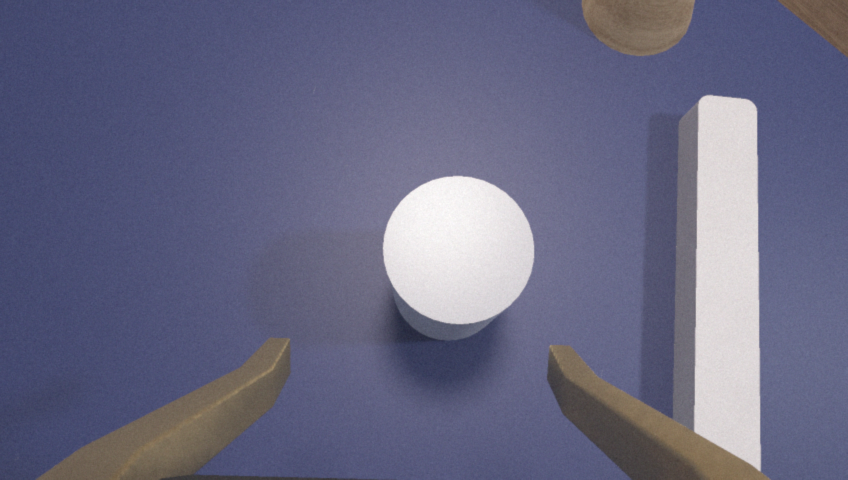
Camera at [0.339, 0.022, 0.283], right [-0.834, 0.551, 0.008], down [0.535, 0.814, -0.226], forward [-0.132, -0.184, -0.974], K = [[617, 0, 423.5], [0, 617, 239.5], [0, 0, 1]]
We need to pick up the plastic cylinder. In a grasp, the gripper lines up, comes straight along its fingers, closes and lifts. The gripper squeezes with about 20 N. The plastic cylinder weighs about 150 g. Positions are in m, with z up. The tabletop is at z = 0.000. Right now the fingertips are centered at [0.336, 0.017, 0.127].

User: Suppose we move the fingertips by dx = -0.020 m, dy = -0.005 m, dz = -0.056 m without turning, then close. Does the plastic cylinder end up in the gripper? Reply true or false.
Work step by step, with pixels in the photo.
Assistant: Open fingertips: [365, 318] and [552, 323]
Their height above the table: 0.071 m
Way in: clear.
The fingers overlap it by 0.008 m from their tips.
They meet a corner or a slope.
That's too steep for friction to hold.
Answer: false

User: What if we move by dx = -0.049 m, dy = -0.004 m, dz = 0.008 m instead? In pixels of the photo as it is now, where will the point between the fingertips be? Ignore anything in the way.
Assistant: [576, 231]

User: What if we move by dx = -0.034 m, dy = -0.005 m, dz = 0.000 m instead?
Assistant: [518, 268]
